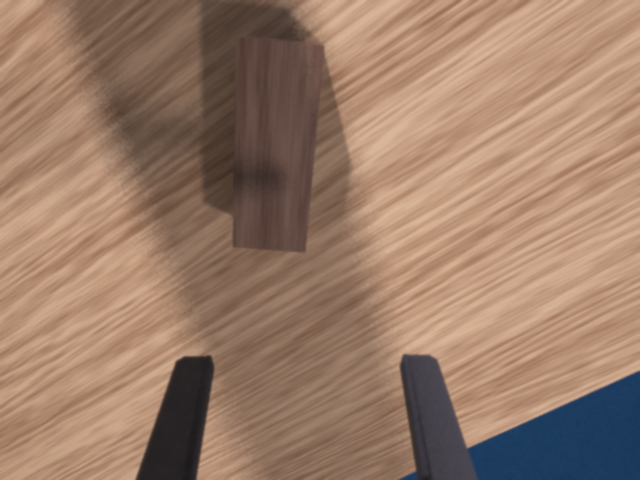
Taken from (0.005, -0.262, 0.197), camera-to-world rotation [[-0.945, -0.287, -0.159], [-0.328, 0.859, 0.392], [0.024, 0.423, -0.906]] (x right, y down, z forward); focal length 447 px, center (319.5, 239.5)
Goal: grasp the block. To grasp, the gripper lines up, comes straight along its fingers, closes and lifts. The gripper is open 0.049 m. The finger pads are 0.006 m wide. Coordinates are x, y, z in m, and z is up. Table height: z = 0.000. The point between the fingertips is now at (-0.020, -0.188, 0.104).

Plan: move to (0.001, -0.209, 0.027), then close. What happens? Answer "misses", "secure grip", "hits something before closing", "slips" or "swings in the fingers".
secure grip

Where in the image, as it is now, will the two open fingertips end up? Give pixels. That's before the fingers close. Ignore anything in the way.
(212, 174) and (337, 175)

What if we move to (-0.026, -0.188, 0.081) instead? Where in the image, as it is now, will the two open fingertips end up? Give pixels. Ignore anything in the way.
(247, 316) and (405, 316)

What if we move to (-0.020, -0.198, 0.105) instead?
(222, 331) and (418, 330)
